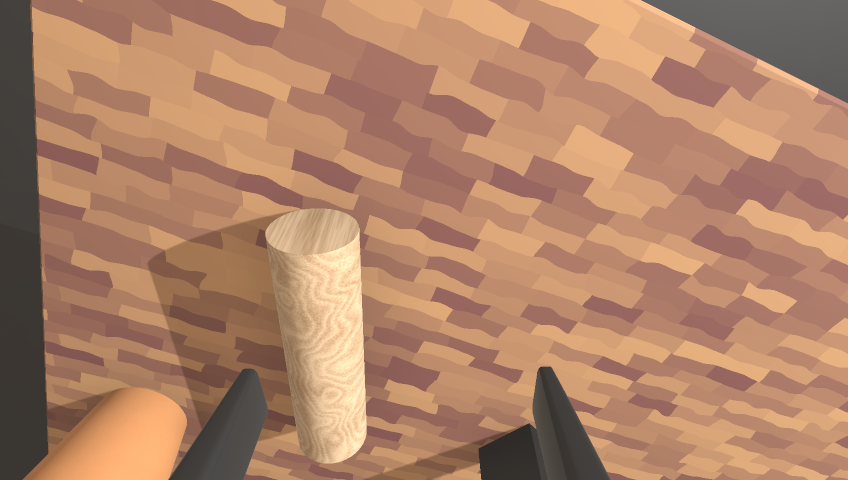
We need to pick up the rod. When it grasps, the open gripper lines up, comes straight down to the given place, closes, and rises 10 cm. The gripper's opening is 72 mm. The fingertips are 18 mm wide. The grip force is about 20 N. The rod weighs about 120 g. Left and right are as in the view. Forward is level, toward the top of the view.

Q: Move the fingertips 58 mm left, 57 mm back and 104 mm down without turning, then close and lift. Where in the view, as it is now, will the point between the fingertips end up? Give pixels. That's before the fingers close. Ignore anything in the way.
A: (301, 304)

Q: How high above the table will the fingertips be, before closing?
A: 16 mm

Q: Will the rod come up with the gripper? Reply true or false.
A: true
